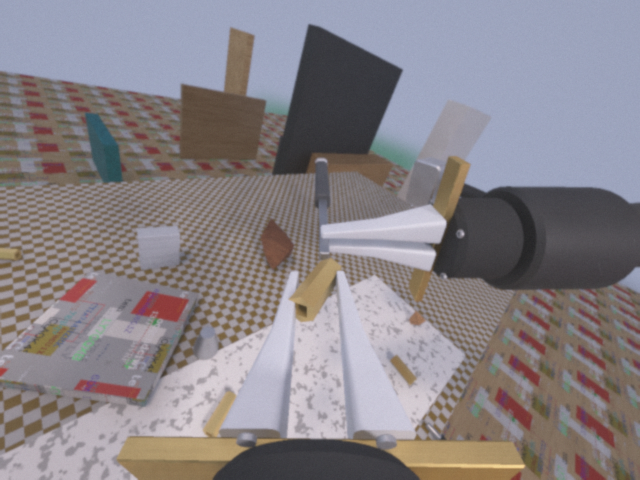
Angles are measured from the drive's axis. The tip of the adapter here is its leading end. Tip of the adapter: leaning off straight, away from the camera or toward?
Away
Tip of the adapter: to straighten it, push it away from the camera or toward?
Toward
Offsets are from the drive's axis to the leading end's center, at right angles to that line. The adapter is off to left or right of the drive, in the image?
Right
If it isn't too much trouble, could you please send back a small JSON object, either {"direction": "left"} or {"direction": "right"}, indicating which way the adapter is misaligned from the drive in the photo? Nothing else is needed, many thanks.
{"direction": "right"}
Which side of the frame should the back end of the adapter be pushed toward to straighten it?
Right
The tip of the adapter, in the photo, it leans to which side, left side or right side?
right
